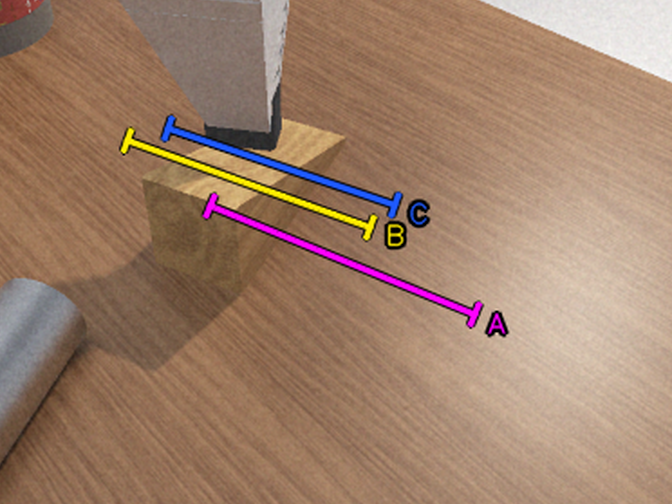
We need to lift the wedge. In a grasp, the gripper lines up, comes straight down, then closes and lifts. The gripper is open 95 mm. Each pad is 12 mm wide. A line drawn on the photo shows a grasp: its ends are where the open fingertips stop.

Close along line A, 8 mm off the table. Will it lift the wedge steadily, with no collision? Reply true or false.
false
